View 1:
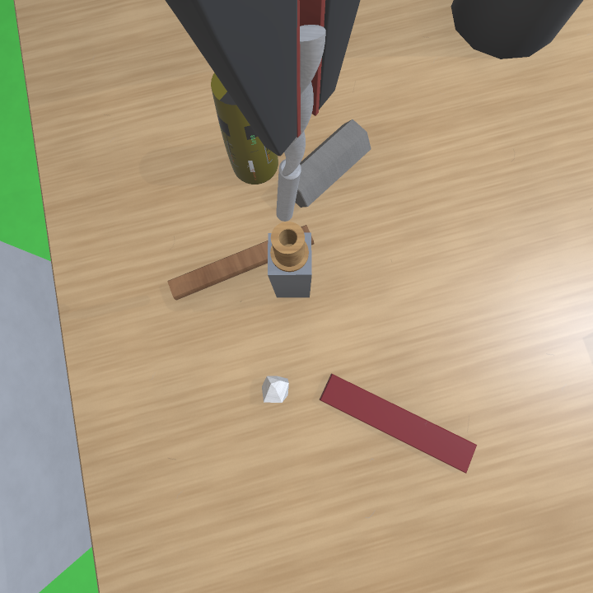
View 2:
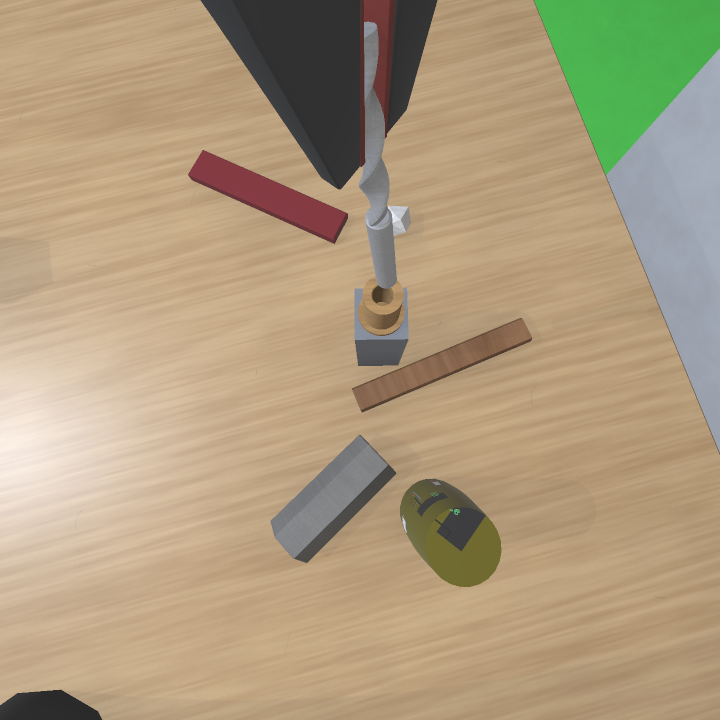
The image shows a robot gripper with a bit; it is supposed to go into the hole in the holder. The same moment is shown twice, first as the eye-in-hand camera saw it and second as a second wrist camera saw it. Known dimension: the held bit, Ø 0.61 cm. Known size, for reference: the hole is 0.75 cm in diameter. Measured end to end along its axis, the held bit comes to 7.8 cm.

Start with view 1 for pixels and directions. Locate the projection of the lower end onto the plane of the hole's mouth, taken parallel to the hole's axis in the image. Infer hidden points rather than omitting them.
(286, 232)
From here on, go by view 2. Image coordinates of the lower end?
(386, 279)
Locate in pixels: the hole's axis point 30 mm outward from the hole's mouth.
(386, 259)
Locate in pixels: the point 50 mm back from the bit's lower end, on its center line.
(372, 172)
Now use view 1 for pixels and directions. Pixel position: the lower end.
(284, 214)
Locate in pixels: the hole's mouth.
(287, 237)
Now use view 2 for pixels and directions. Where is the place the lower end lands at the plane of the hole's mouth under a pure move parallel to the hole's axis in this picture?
(384, 300)
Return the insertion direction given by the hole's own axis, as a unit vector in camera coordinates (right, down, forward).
[0.02, 0.18, 0.98]
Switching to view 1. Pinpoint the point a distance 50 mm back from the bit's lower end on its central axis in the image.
(294, 136)
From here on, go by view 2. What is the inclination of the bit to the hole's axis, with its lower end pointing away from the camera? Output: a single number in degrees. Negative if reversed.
-2
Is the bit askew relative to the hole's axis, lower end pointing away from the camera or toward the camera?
Toward
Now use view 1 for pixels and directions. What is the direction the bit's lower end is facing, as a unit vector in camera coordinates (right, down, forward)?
[-0.08, 0.13, 0.99]
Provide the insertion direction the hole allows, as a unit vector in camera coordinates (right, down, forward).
[0.02, 0.18, 0.98]
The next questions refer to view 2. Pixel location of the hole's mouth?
(383, 294)
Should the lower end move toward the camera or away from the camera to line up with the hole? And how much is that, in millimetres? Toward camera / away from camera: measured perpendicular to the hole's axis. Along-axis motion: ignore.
Away, 2.0 mm
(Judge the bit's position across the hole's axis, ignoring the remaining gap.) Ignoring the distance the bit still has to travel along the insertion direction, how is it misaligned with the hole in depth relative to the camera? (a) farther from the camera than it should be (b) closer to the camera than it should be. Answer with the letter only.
b
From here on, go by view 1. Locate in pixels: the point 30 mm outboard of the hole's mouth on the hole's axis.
(284, 207)
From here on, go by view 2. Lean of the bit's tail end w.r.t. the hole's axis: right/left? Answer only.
Left
